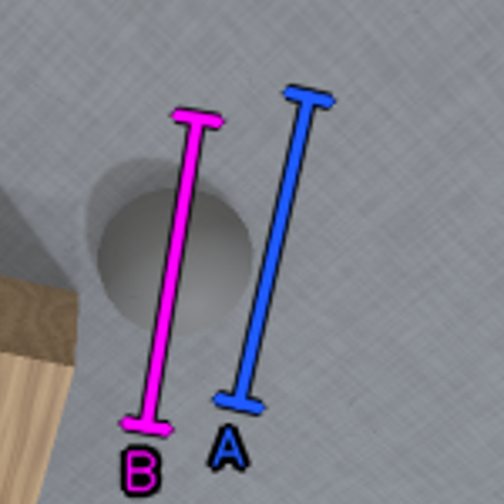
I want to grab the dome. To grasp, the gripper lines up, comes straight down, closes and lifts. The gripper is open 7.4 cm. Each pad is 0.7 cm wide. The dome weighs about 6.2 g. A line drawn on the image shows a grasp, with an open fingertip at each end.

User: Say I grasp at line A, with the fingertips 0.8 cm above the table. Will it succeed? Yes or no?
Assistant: No
